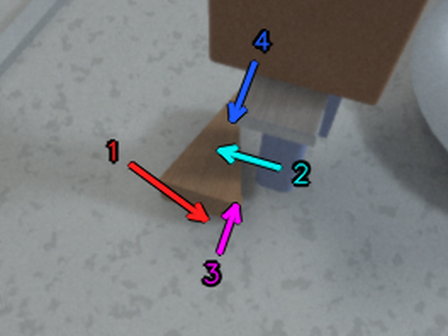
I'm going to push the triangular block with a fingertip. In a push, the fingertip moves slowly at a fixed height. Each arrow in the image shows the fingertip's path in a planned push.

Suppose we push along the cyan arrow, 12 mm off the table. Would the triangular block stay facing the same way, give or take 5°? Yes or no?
No

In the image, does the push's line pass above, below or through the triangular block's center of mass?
Above it

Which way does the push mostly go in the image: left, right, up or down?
left
